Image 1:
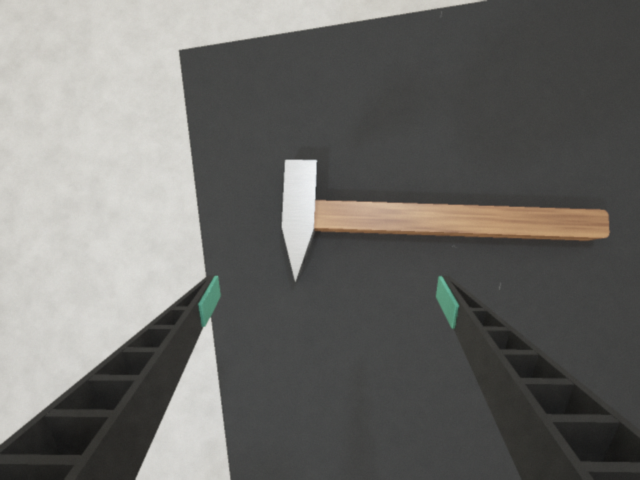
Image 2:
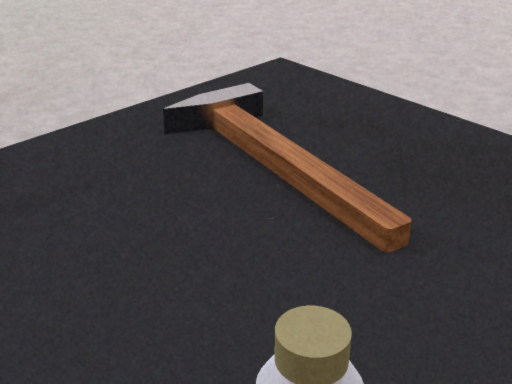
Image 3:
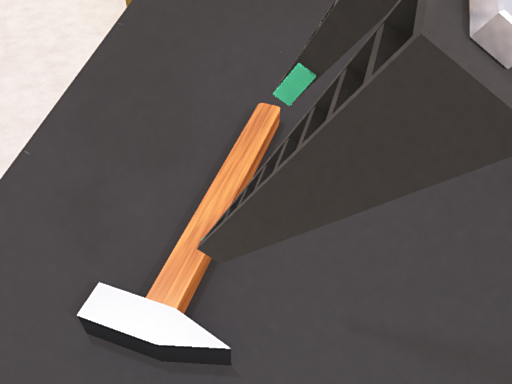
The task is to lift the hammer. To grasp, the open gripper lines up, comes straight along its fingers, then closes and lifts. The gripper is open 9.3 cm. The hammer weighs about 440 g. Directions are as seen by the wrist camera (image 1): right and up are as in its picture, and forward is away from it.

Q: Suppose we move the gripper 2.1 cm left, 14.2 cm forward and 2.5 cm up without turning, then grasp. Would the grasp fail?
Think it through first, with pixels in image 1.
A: Open fingertips: (241, 234) and (355, 234)
Their height above the table: 1.9 cm
Way in: clear.
The fingers overlap it by 1.0 cm from their tips.
Width at the pads: 2.4 cm
Once gripped, the pads press on it about 10° from head-on.
Weight: about 440 g
Center of mass: (321, 212)
The pads can hold that.
Answer: No

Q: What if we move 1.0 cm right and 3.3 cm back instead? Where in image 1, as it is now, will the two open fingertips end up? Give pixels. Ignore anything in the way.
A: (222, 297) and (496, 298)

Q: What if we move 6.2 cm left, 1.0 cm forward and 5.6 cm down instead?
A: (88, 407) and (292, 409)

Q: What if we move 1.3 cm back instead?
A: (210, 289) and (447, 290)

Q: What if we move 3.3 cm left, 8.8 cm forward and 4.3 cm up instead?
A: (206, 205) and (345, 205)
